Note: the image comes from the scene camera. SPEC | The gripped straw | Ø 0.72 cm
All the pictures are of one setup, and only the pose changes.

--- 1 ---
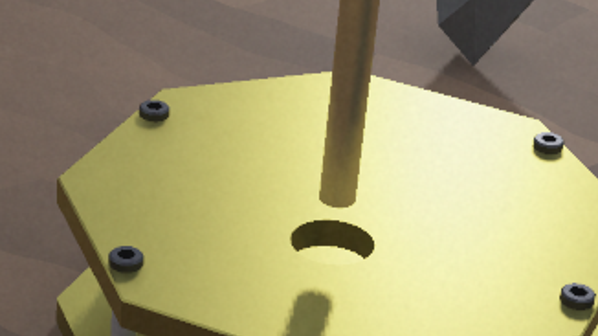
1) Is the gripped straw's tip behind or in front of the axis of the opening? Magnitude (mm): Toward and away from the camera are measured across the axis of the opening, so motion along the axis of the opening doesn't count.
0.0 mm

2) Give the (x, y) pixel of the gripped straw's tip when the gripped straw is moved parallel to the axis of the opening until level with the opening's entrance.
[332, 241]

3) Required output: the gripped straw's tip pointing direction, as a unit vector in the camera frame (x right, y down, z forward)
[-0.07, 0.81, 0.58]

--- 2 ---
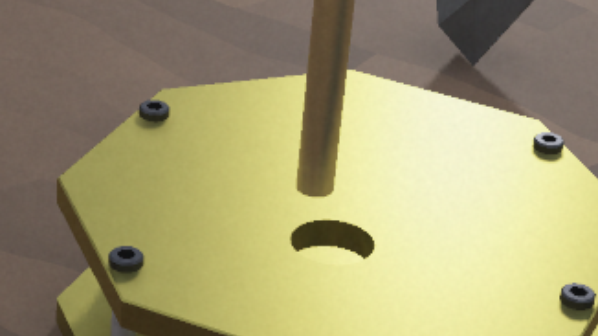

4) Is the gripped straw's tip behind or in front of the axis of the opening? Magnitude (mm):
in front, 7.0 mm

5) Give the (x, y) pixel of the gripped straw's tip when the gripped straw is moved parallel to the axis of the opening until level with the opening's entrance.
[307, 258]

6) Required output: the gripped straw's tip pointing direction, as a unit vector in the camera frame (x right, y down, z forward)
[-0.07, 0.81, 0.58]

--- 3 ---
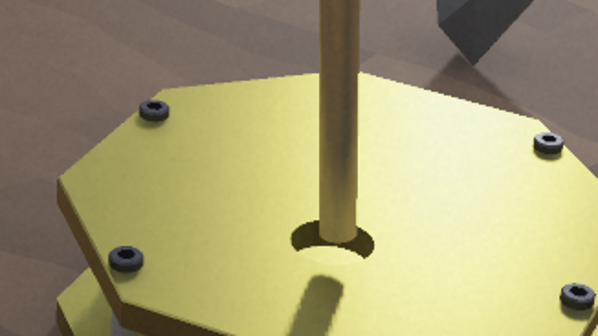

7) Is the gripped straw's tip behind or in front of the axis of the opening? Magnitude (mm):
in front, 5.0 mm

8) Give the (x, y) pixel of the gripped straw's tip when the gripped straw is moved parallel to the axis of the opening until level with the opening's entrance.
[335, 255]

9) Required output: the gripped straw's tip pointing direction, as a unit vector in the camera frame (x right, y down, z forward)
[0.02, 0.83, 0.56]

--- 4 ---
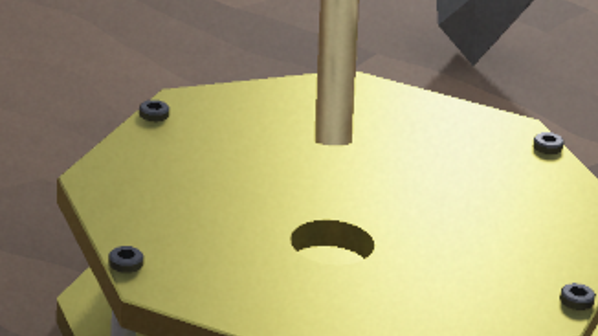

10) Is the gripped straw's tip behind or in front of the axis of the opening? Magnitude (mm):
in front, 0.5 mm

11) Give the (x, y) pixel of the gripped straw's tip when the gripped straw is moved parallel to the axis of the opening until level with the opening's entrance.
[322, 242]

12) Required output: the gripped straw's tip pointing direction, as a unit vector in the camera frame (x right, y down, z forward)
[-0.03, 0.94, 0.33]

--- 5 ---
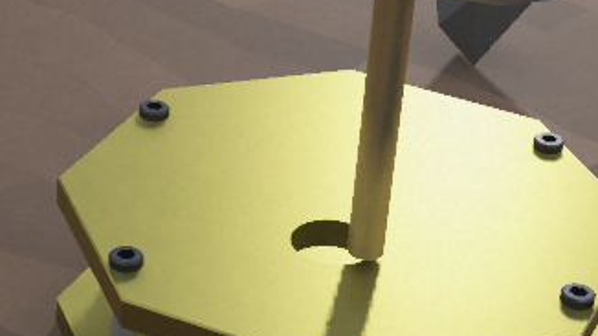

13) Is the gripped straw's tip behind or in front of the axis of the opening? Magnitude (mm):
in front, 3.8 mm

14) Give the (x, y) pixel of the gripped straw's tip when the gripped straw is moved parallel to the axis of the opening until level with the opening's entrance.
[364, 256]

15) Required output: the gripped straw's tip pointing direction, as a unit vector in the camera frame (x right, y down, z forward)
[-0.05, 0.77, 0.63]

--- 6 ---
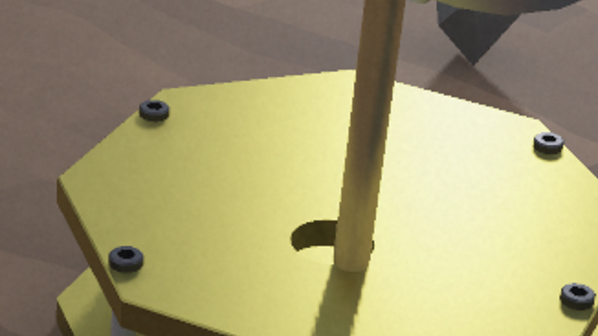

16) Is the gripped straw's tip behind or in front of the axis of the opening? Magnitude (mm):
in front, 6.8 mm

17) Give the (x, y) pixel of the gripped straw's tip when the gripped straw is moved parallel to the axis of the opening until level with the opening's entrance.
[351, 262]

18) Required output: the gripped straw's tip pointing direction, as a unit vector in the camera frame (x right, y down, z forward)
[-0.07, 0.80, 0.60]

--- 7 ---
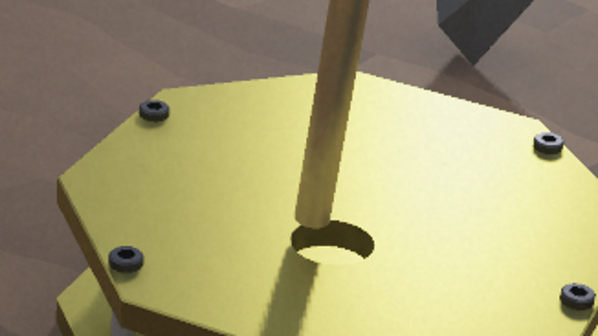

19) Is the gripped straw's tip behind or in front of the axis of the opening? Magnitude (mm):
behind, 2.4 mm

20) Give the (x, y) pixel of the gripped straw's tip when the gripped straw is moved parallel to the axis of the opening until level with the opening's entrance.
[310, 233]

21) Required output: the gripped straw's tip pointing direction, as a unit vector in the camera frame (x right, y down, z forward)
[-0.12, 0.79, 0.60]
